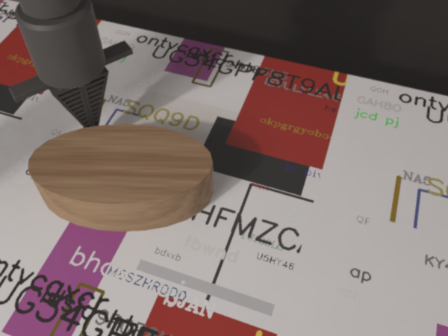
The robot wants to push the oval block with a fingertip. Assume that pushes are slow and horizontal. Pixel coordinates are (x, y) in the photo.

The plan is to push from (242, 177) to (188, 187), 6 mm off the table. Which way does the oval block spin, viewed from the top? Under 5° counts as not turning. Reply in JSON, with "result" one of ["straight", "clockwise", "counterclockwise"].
{"result": "straight"}
